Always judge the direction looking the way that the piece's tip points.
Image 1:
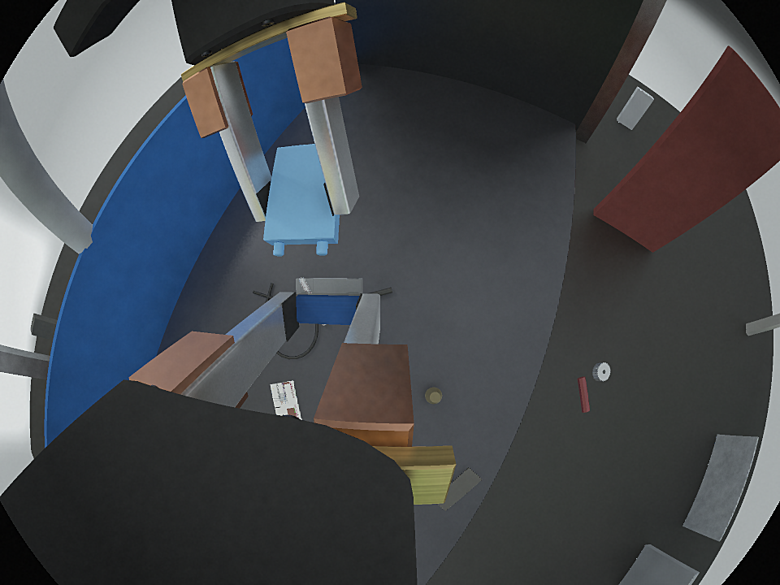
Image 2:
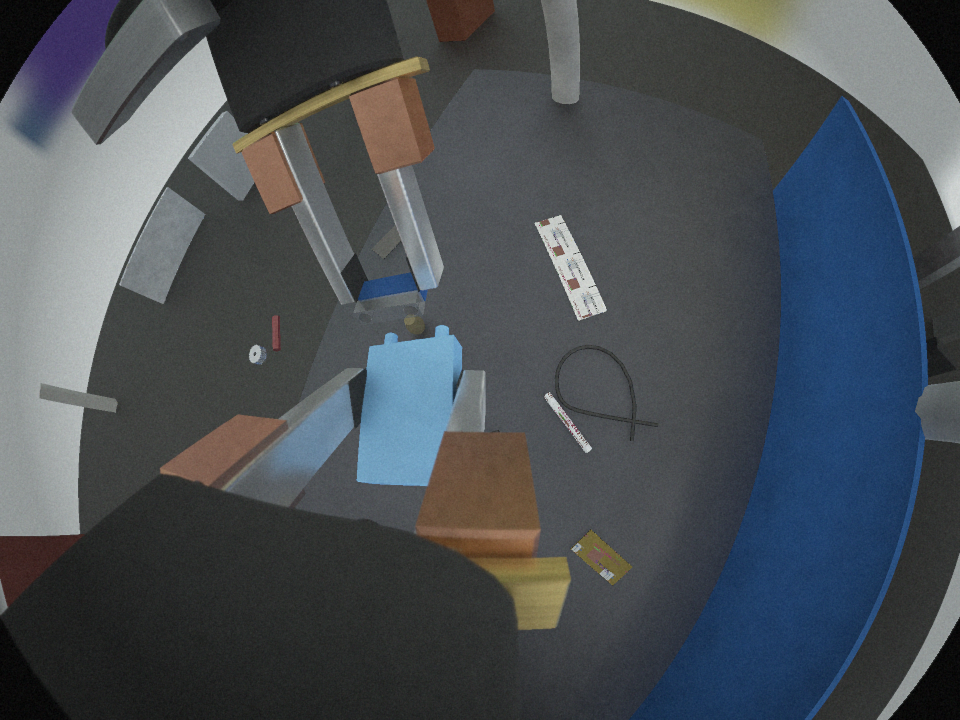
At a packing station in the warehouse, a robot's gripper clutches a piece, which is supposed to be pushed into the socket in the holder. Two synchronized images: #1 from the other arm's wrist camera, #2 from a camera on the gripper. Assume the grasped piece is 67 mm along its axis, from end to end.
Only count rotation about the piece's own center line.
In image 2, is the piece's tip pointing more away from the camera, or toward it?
away
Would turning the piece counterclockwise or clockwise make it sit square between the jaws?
clockwise
